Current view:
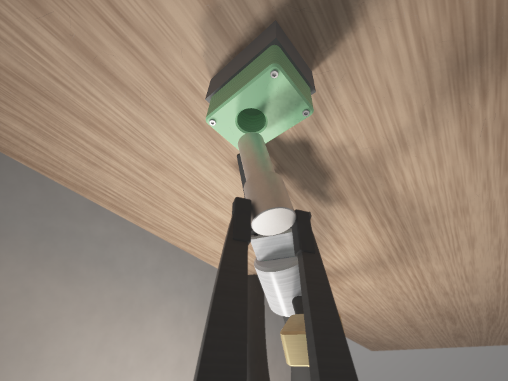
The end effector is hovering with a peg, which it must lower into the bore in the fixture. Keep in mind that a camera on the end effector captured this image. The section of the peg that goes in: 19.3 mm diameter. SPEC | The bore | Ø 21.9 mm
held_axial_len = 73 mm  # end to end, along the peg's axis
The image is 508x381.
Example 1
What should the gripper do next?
Swing the peg's rear end 13° left and 5° to the far side, pivoting on its tip. Shift the peg 0.9 mm left and 6.9 mm to the near side. Then slide it straight in.
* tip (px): x=250, y=143
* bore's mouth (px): x=251, y=121
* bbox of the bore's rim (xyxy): [236, 109, 265, 133]
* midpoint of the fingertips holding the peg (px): x=271, y=207
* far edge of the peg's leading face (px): x=250, y=153
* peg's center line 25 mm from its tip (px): x=257, y=165
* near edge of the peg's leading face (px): x=251, y=132
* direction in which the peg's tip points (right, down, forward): [-0.18, -0.72, 0.67]
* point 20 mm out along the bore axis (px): x=250, y=139
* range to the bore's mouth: 20.3 cm
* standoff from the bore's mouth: 16.3 mm
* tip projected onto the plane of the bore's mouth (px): x=252, y=129
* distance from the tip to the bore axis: 7.0 mm
